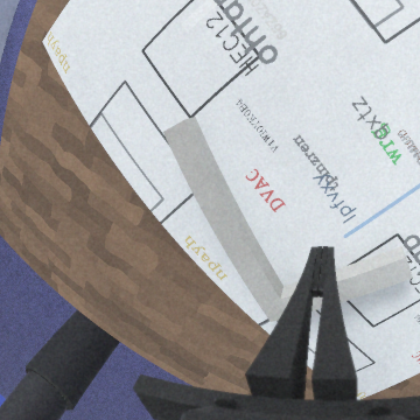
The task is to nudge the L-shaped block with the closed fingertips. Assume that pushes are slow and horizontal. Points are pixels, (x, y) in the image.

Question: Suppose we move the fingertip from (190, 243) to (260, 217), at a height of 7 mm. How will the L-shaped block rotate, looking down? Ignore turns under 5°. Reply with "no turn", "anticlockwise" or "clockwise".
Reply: clockwise
